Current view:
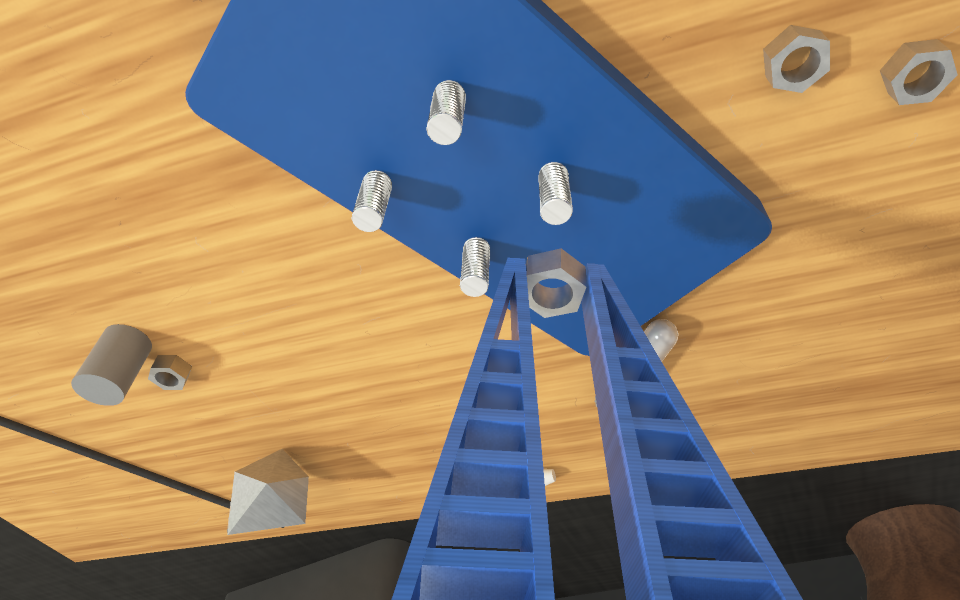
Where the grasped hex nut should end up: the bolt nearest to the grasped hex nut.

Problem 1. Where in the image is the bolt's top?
(556, 212)

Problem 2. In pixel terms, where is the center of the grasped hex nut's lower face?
(553, 273)

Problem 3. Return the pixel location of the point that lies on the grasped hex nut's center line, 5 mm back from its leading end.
(552, 288)

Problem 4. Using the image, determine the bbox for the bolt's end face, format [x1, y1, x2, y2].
[540, 199, 572, 225]

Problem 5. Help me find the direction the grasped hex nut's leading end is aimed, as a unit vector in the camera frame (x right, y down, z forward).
[0.11, -0.68, 0.73]

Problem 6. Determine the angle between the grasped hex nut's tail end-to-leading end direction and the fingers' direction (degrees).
6 degrees

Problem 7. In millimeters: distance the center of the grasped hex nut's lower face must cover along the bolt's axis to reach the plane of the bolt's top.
21.3 mm

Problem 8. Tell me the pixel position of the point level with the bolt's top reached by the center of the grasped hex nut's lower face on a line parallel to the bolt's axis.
(549, 216)

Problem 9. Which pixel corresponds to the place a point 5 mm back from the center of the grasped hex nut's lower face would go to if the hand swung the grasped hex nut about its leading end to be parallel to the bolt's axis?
(554, 288)

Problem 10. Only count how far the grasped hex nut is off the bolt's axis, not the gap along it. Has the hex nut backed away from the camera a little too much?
Yes
